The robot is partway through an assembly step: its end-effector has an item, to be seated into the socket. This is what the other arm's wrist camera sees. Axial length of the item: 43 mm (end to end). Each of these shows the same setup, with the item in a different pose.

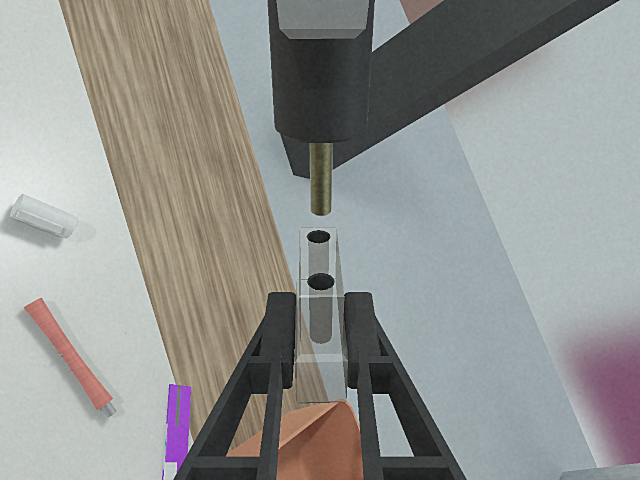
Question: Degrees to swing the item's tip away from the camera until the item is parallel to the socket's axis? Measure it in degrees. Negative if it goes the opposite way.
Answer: 0
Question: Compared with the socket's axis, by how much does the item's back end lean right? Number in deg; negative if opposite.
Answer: 0
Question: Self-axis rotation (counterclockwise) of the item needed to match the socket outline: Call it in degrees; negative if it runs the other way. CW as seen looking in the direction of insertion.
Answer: 0
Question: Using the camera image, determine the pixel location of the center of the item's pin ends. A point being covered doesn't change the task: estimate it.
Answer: (319, 191)
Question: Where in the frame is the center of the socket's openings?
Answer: (319, 257)
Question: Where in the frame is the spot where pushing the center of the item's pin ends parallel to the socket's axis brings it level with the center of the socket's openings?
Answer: (319, 257)
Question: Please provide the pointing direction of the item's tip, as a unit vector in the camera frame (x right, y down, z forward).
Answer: [0.00, 0.83, 0.55]
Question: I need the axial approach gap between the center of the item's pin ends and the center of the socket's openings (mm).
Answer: 18.5

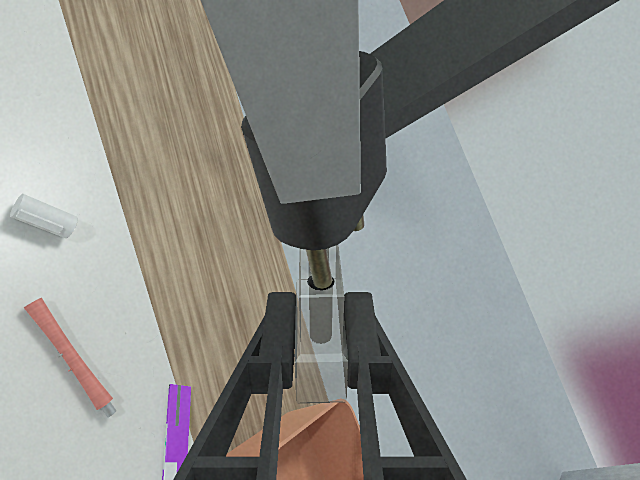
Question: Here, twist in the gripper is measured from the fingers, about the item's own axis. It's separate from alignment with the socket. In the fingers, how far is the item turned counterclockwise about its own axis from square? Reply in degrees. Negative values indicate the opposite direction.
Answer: -28
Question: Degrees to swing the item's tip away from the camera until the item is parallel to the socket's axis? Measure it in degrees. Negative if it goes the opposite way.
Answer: -12
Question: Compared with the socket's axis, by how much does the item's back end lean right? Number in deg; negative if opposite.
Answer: -8
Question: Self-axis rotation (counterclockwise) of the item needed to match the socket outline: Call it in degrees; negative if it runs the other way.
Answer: +29
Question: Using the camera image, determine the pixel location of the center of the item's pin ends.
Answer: (340, 252)
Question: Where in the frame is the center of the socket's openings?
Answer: (319, 257)
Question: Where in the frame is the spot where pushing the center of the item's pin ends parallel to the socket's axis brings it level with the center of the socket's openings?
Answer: (340, 263)
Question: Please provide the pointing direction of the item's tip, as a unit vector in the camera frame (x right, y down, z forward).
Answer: [0.14, 0.69, 0.71]
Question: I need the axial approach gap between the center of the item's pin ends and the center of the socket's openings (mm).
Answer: 3.2

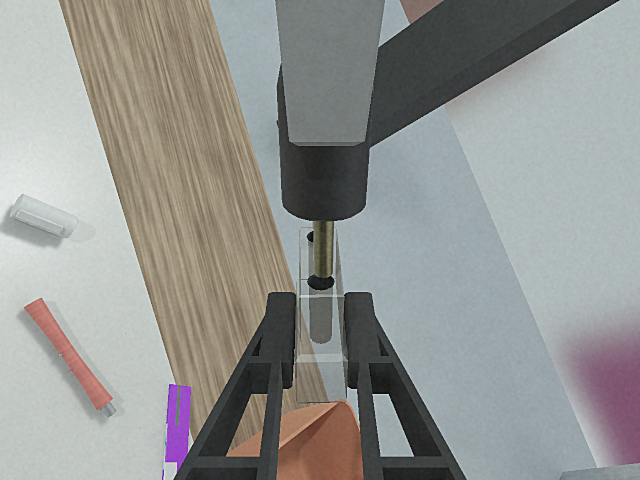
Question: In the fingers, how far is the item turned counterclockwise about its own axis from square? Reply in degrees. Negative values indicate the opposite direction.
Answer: 0
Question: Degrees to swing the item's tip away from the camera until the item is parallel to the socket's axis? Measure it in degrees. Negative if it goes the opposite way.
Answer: 0
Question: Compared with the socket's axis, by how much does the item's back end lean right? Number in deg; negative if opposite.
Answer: 0
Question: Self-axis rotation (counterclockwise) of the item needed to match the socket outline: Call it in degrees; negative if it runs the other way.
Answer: 0
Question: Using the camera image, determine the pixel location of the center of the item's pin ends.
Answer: (321, 249)
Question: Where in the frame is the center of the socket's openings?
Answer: (319, 257)
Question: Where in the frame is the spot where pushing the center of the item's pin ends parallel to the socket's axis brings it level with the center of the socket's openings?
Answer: (321, 257)
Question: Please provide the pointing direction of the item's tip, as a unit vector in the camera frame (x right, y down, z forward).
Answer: [-0.01, 0.83, 0.56]
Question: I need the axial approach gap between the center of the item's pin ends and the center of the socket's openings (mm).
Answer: 2.3

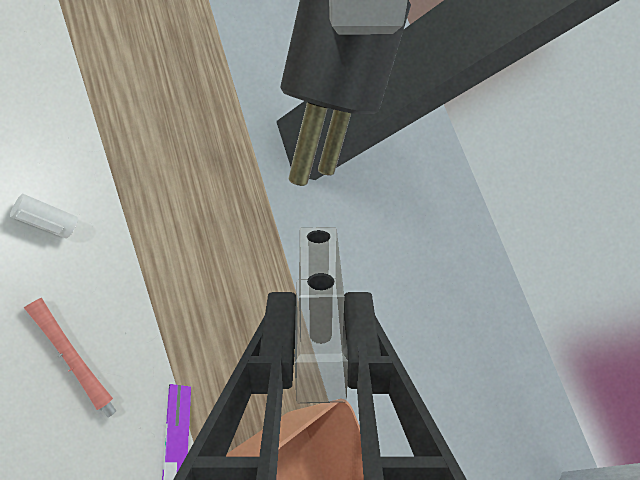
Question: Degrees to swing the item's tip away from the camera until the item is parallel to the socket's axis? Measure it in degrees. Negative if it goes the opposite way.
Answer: +13
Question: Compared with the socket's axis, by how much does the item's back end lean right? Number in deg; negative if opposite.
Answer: +15
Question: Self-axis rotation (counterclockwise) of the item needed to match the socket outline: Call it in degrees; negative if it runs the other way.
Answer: +24
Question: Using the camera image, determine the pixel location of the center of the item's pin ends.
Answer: (312, 178)
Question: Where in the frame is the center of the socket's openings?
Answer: (319, 257)
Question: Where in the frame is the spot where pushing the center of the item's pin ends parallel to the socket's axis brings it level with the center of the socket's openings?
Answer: (313, 243)
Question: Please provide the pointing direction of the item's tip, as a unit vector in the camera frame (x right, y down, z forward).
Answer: [-0.26, 0.90, 0.34]
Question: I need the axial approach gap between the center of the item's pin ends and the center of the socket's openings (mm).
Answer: 18.8

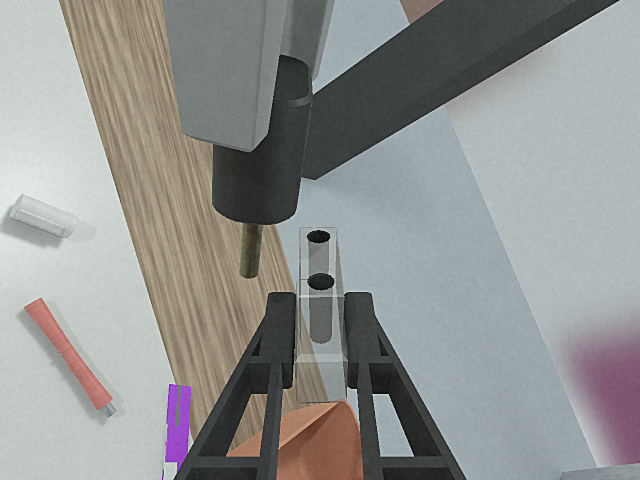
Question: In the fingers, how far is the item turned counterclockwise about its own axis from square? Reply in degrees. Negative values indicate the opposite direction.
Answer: +14
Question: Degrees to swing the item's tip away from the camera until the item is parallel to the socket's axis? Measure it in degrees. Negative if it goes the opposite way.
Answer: -2
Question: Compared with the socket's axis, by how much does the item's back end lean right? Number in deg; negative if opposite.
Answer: +9
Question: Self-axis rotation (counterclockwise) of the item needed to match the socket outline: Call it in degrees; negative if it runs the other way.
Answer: 0
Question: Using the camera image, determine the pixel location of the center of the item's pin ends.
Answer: (252, 249)
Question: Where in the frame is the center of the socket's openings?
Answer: (319, 257)
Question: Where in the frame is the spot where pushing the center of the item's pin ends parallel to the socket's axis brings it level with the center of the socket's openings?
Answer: (253, 257)
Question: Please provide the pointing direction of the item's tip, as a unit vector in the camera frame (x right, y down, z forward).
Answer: [-0.15, 0.81, 0.57]
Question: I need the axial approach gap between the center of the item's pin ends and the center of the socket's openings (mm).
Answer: 2.6

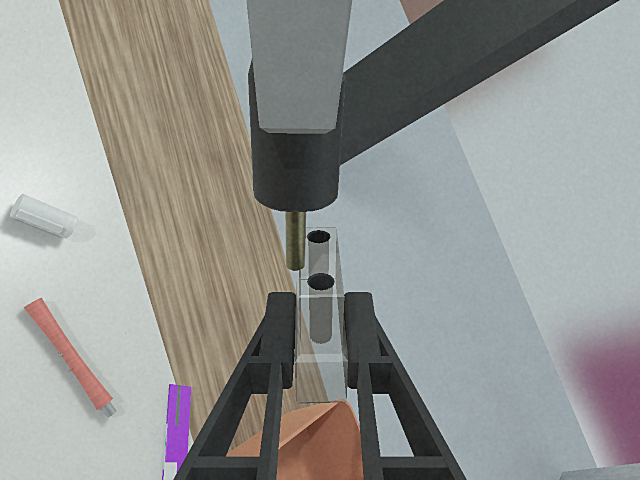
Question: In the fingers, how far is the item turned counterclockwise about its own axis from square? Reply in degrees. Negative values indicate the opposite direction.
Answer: 0
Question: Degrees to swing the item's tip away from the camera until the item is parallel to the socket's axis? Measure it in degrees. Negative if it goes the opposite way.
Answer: +1
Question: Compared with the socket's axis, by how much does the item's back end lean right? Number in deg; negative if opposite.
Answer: +2
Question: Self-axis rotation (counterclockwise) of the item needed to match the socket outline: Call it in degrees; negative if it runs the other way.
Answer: -2
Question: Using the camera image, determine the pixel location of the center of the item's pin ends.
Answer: (294, 243)
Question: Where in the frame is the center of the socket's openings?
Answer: (319, 257)
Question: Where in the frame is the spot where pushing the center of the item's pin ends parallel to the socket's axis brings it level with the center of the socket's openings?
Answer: (294, 256)
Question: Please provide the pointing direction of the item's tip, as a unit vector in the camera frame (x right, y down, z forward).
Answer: [-0.04, 0.84, 0.55]
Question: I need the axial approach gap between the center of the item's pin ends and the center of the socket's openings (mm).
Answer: 3.8

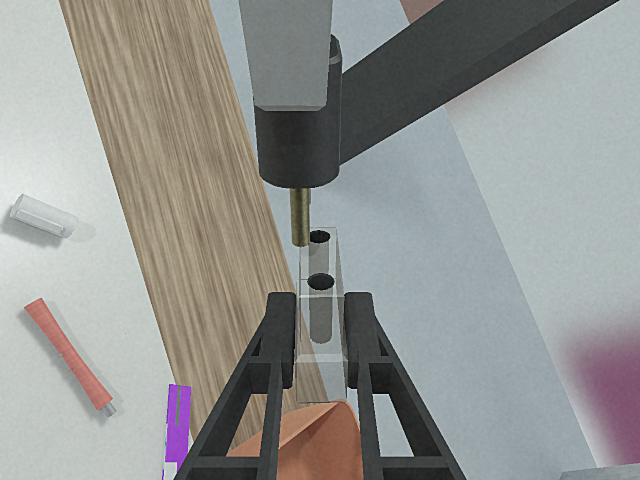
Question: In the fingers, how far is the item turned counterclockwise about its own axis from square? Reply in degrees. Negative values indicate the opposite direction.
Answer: +1
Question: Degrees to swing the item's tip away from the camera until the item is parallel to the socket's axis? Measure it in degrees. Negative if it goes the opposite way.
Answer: 0
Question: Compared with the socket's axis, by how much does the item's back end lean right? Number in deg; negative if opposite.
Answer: 0
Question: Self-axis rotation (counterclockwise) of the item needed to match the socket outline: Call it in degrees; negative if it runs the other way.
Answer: +1
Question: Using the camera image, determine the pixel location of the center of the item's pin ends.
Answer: (301, 222)
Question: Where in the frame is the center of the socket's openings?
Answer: (319, 257)
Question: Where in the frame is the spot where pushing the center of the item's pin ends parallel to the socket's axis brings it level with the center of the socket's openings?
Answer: (302, 240)
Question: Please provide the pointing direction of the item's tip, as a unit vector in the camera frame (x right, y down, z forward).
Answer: [0.00, 0.83, 0.55]
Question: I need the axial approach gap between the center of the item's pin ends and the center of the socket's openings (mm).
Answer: 5.5

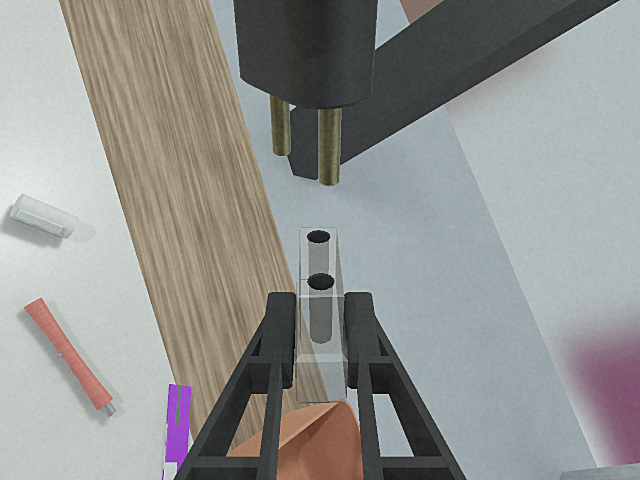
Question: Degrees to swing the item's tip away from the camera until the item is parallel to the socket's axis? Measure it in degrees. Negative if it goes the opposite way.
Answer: 0
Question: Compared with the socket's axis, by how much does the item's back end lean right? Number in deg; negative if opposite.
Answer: 0
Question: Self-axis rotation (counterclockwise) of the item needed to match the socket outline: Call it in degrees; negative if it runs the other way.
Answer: -33
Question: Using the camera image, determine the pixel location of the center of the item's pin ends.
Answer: (304, 167)
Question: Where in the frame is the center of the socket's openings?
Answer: (319, 257)
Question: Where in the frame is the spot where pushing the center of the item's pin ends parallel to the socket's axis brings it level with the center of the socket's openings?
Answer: (305, 253)
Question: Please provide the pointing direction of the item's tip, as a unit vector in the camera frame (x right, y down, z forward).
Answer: [0.00, 0.83, 0.55]
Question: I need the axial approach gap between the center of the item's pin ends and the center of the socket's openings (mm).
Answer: 23.7
